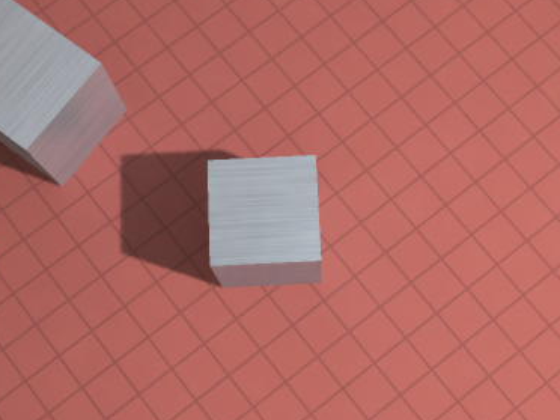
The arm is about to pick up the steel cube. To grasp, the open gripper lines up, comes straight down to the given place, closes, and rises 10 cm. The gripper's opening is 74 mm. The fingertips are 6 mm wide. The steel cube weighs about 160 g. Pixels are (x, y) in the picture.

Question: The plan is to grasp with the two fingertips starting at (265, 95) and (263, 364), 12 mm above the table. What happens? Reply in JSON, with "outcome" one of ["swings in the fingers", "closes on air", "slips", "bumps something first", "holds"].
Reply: {"outcome": "holds"}
